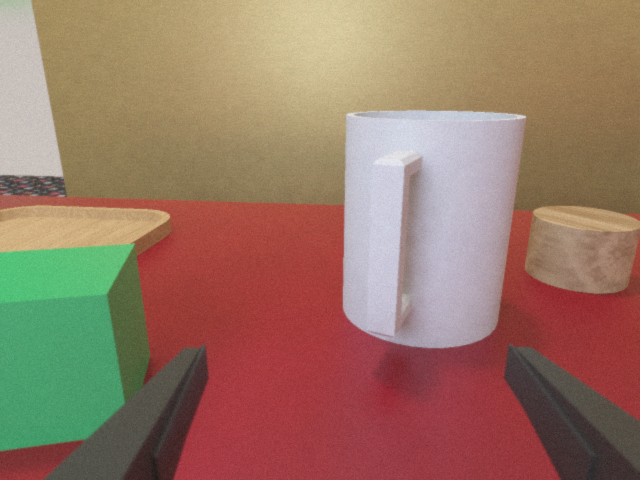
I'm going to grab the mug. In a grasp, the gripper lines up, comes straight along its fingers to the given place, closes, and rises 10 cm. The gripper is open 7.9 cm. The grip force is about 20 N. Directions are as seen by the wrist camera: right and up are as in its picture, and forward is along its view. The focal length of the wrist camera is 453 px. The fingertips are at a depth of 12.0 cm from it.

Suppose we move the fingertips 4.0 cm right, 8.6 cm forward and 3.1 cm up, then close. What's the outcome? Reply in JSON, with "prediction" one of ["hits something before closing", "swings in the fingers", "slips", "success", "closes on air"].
{"prediction": "success"}

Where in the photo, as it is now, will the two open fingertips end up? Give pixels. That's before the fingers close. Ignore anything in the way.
(341, 243) and (515, 243)

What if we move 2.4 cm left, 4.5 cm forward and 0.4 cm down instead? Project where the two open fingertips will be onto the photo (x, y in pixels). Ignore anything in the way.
(173, 339) and (390, 338)

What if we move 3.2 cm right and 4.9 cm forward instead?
(325, 326) and (536, 325)
